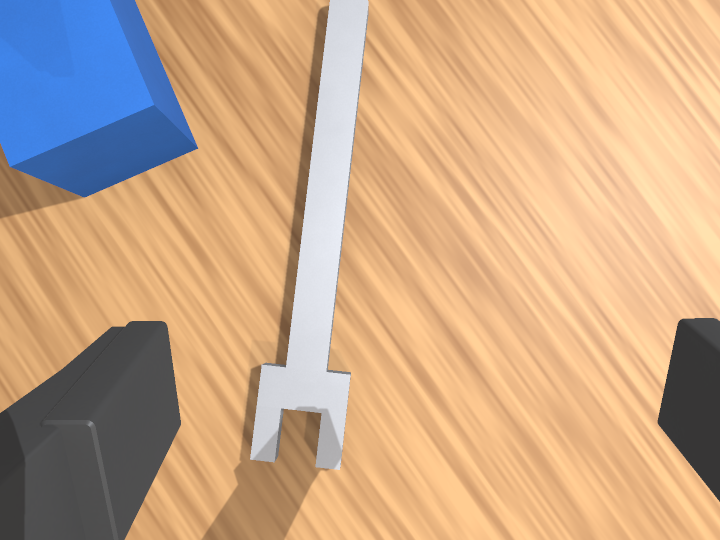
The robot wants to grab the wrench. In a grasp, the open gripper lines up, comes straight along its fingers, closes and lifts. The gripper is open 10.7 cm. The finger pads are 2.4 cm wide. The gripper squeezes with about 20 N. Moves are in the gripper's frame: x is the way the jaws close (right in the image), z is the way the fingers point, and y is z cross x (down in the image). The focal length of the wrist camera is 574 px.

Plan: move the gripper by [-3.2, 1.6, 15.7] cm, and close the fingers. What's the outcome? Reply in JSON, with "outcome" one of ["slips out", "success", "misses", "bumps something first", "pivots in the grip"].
{"outcome": "success"}

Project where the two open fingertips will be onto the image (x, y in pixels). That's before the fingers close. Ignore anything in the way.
[213, 233] and [434, 232]

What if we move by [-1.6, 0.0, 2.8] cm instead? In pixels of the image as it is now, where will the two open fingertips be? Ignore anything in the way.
[147, 320] and [554, 318]

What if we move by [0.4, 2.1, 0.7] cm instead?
[212, 437] and [653, 435]

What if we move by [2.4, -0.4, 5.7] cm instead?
[308, 265] and [655, 263]

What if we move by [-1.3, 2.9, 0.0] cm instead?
[134, 480] and [588, 479]
